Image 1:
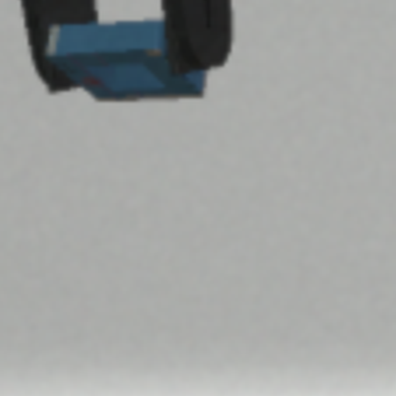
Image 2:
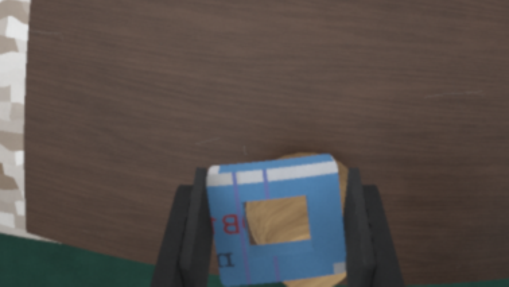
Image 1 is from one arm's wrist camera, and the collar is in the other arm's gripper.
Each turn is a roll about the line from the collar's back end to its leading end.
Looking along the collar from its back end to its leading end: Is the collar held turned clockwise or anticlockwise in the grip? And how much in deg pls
Anticlockwise, 6°

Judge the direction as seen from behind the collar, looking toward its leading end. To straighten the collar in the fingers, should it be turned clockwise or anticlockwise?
Clockwise

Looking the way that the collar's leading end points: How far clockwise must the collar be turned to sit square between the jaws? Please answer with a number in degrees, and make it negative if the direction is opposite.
6

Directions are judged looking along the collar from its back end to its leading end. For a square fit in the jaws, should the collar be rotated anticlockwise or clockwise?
Clockwise
